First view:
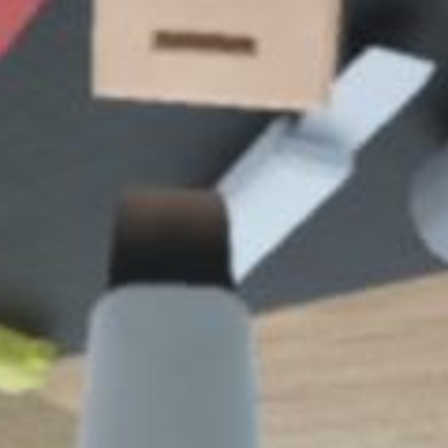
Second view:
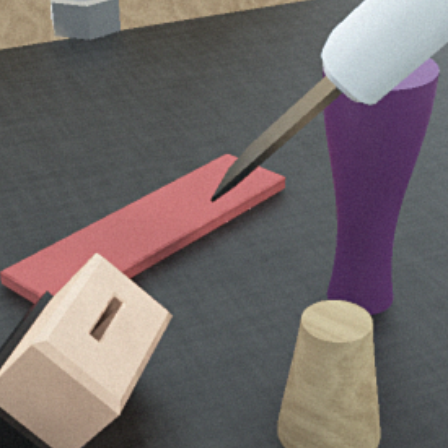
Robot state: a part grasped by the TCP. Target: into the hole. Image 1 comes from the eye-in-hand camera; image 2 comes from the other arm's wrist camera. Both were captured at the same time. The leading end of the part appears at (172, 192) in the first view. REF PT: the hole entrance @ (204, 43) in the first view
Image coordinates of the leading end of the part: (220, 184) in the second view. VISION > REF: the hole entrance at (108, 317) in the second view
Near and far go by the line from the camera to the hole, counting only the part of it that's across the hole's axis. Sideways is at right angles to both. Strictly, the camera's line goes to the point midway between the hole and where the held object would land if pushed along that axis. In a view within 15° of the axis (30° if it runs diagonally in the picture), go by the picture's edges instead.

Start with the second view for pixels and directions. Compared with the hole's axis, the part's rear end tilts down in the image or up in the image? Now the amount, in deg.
down, 2°
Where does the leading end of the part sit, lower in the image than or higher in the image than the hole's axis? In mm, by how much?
higher, 3.6 mm
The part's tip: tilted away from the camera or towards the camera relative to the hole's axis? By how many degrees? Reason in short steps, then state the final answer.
If it were straight, the part would be seen about 58° from end-on
It's seen about 53° from end-on
Its rear end leans 58 - 53 = 5° towards the camera, so its tip points away from the camera
Answer: away, 5°
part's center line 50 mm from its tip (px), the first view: (170, 379)
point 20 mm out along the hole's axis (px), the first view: (194, 87)
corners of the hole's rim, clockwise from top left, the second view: (115, 294), (124, 301), (100, 340), (90, 333)
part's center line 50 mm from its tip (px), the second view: (385, 38)
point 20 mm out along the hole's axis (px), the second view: (154, 272)
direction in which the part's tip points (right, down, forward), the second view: [-0.58, 0.49, 0.64]
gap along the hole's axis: 49.6 mm
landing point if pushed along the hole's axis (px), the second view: (97, 306)
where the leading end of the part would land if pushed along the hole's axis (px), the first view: (200, 63)
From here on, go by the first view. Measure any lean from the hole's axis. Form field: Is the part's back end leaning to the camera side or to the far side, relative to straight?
The back end leans 2° to the camera side.
